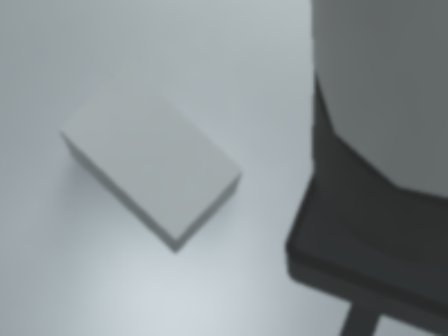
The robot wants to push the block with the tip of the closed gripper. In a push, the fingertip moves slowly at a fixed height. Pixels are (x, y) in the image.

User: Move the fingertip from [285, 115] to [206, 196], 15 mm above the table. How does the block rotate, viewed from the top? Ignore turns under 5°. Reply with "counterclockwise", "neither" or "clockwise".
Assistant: clockwise
